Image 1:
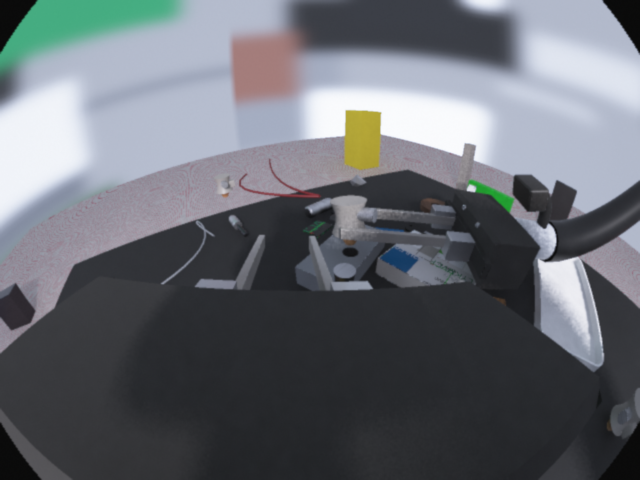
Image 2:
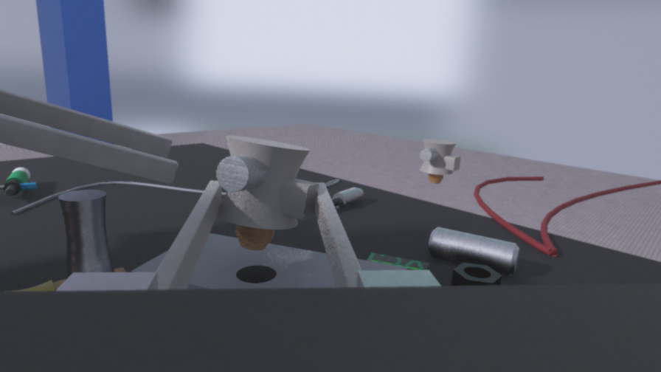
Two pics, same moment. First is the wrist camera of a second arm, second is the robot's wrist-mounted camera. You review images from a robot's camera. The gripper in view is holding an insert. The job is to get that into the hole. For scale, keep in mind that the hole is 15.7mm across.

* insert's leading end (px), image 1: (350, 243)
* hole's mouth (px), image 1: (350, 252)
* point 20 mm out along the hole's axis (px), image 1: (351, 234)
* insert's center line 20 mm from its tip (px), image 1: (349, 222)
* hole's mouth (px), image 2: (256, 273)
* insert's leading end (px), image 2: (252, 246)
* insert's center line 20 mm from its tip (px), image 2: (260, 195)
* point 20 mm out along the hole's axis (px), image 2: (256, 225)
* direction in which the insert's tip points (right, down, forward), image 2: [-0.17, 0.98, 0.14]
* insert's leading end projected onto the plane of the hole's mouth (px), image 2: (252, 273)
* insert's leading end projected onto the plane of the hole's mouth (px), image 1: (349, 253)
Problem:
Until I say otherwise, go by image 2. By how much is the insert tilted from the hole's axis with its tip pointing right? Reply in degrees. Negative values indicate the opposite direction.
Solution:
-8
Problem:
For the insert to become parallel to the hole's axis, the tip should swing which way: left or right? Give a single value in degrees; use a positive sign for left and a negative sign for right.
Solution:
-8
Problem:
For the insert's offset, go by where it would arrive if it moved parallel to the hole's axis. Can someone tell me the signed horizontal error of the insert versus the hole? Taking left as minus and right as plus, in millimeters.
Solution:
-1.5 mm
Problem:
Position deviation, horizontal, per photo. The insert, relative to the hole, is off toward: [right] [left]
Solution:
Left
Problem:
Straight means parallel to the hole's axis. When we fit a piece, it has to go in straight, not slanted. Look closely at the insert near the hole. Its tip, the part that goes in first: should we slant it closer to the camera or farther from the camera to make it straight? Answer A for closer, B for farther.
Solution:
B
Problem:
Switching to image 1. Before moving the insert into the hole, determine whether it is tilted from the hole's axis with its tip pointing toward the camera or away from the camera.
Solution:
toward
